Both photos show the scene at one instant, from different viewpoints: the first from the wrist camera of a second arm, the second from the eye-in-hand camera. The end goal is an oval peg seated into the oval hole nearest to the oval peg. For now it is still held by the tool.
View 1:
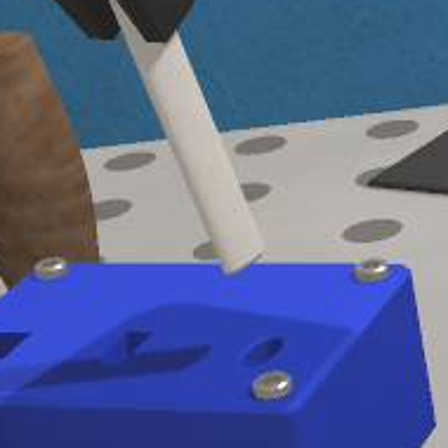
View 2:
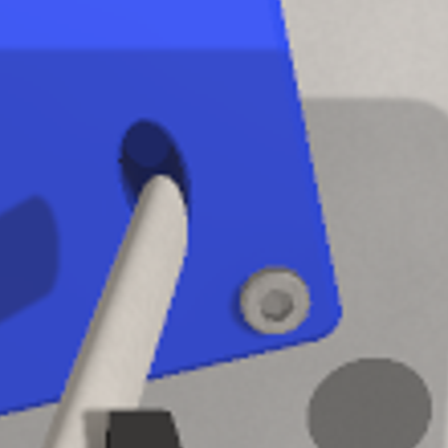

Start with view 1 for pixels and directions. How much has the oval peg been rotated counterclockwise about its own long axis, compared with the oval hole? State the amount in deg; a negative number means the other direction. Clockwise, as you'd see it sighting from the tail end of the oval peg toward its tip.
-14

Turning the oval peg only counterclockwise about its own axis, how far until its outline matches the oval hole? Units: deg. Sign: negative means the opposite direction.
14

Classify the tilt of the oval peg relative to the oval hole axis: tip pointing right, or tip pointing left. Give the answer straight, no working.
Right

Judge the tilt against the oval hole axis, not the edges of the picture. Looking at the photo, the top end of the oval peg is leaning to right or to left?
left

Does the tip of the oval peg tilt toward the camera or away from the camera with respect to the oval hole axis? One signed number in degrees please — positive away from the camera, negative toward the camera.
-6

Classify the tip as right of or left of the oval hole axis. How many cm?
Right, 0.06 cm

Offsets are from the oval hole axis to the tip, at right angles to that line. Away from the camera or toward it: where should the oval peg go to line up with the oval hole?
Toward it

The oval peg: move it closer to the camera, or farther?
Closer

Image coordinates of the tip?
[246, 263]

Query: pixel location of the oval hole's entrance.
[261, 350]

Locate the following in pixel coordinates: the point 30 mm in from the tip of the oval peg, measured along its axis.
[166, 71]

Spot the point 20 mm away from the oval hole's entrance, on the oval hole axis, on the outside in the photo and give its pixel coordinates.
[234, 228]

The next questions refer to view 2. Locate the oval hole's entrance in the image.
[153, 182]

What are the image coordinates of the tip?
[161, 229]

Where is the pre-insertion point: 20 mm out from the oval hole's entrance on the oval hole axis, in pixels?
[170, 274]

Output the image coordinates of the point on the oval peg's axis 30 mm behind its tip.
[94, 421]

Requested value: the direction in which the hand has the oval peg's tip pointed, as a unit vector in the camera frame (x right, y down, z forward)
[0.19, -0.50, 0.84]

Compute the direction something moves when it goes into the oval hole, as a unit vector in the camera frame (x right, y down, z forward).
[-0.01, -0.47, 0.88]

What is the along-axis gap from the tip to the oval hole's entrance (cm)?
1.39 cm

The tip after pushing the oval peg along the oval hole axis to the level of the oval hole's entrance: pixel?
[150, 169]

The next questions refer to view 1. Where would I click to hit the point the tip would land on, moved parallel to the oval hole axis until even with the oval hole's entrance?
[264, 347]

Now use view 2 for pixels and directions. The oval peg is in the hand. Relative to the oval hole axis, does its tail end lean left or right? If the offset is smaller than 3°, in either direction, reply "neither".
Left

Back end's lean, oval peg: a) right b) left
b
